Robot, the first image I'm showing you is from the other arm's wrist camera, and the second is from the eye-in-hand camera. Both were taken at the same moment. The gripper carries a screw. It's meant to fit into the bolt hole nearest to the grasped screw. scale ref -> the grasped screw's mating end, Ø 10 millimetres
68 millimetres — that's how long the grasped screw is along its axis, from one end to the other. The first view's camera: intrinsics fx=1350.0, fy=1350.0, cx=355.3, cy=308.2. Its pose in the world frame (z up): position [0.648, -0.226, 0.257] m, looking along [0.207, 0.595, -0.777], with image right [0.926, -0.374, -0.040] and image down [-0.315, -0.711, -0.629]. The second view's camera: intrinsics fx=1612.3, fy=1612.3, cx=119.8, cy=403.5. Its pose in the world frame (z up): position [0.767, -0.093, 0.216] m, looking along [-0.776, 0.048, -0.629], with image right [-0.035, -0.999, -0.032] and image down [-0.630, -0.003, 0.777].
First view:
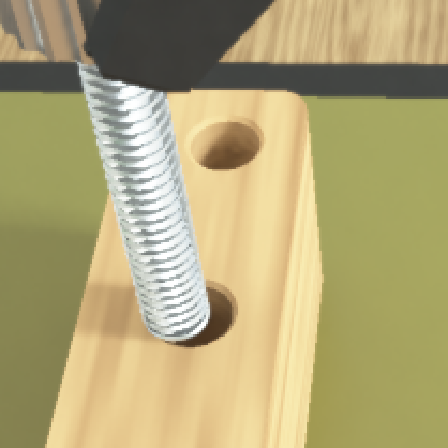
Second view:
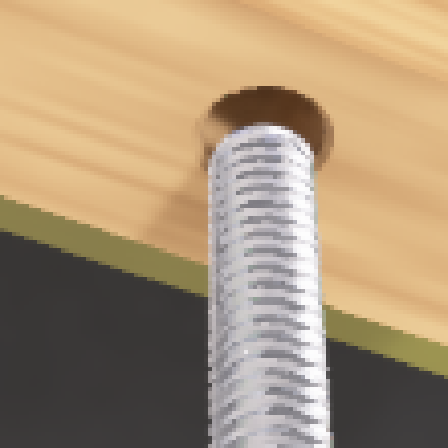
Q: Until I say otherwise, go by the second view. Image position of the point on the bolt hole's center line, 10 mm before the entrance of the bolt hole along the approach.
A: (265,216)

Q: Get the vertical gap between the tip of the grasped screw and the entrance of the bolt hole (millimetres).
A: 0.1

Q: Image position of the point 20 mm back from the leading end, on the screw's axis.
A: (266,320)

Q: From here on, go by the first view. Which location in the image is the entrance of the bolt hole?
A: (193,312)

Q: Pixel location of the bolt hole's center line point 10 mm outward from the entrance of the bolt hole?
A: (184,268)

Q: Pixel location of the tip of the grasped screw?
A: (177,317)

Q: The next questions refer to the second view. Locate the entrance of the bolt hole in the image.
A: (262,140)

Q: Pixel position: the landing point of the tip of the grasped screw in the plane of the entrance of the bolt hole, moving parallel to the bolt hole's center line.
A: (261,160)

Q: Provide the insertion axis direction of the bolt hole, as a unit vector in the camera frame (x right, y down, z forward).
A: [0.03, -0.78, 0.63]

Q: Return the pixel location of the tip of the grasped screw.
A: (261,161)

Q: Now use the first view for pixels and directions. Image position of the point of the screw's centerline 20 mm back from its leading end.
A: (156,225)

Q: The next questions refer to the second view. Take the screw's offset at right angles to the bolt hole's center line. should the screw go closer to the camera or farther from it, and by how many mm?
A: closer to the camera, 2.5 mm

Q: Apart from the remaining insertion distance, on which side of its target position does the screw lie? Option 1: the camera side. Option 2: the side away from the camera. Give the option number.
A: 2

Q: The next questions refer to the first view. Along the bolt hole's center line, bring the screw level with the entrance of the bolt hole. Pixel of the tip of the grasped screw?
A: (177,317)
